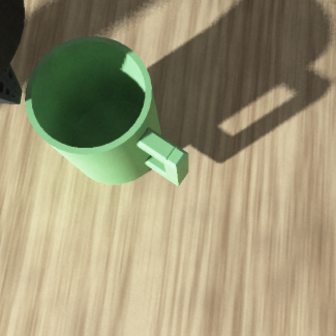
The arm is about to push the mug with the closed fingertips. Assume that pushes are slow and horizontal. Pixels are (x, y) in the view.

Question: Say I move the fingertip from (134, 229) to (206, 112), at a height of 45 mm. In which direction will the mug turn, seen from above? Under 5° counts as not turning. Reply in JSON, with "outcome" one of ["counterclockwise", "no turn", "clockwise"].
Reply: {"outcome": "counterclockwise"}
